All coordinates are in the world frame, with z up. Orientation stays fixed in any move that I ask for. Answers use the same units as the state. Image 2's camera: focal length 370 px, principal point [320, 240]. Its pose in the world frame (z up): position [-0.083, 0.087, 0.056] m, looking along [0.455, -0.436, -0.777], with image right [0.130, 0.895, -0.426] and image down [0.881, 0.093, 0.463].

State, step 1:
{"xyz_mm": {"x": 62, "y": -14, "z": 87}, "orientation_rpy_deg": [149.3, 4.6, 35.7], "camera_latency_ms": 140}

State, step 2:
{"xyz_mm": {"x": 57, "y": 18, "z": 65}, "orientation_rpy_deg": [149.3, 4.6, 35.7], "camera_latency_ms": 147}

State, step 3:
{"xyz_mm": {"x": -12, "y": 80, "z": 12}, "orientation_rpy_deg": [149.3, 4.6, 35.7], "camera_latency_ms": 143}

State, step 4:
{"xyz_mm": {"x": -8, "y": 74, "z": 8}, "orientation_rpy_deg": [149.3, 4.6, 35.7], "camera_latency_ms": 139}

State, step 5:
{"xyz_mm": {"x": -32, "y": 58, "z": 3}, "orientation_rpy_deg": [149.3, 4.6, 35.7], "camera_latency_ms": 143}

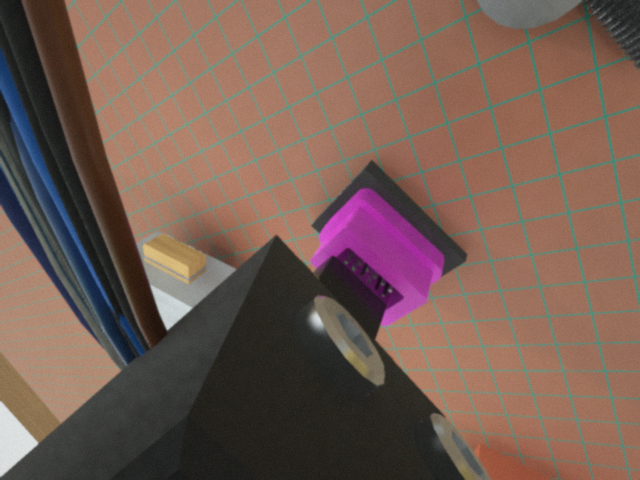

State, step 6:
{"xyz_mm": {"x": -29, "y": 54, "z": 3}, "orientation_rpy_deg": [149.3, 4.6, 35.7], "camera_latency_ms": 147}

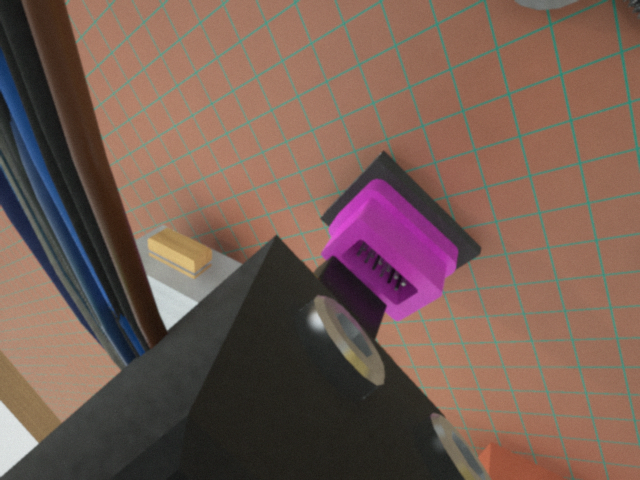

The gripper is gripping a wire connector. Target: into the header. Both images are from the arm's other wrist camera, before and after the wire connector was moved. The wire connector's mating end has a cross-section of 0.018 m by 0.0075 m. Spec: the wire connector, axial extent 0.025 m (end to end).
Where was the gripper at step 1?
{"x": 62, "y": -14, "z": 87}
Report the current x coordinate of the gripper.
-29 mm
